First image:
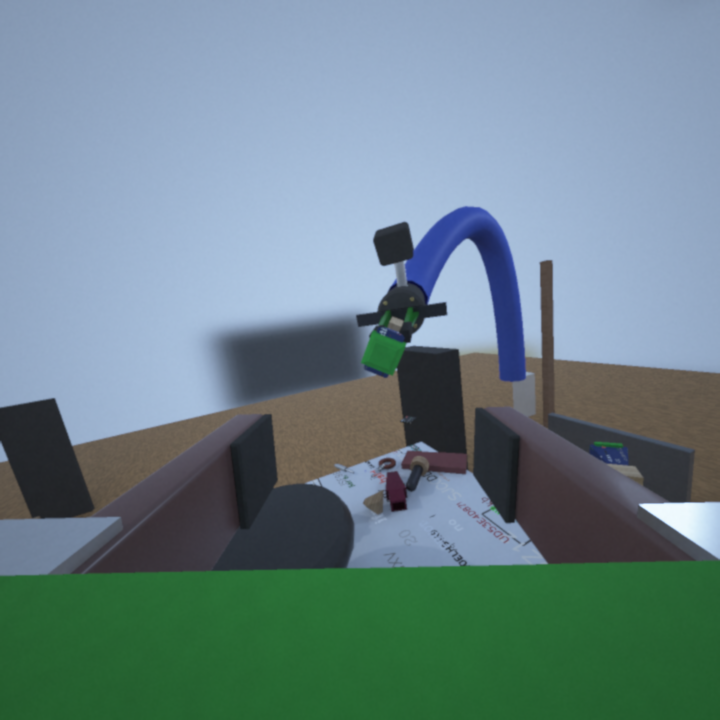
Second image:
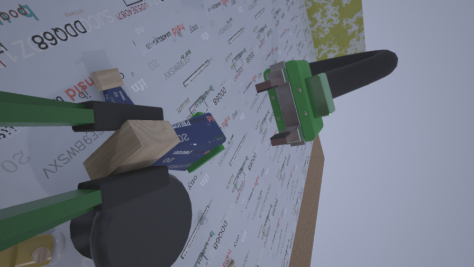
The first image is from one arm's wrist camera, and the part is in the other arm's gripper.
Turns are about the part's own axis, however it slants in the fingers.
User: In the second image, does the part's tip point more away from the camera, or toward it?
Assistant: away

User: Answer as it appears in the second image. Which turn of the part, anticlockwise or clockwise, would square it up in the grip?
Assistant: clockwise

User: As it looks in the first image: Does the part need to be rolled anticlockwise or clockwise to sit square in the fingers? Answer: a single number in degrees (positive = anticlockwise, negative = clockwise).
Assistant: 30

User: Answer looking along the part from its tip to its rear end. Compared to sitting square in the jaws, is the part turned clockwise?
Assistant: yes
